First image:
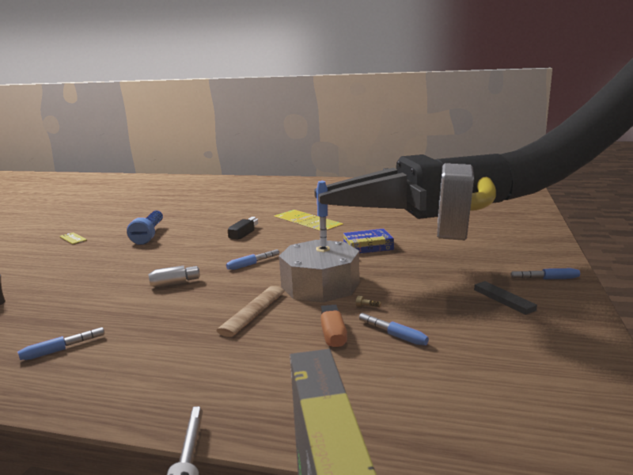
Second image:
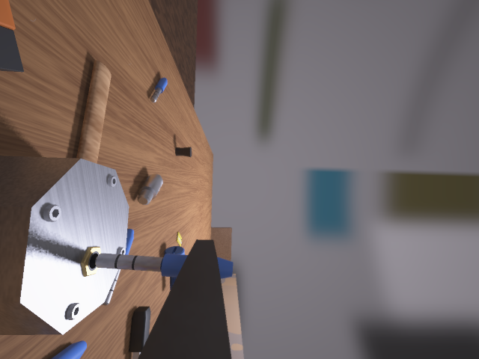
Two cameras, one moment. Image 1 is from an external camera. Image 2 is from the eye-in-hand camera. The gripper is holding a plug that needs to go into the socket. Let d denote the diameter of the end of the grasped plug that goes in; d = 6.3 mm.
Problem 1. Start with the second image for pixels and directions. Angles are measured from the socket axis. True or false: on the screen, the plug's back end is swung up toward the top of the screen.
False

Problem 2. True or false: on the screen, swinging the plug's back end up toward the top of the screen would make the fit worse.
False

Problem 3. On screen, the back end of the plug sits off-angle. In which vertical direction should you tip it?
Up
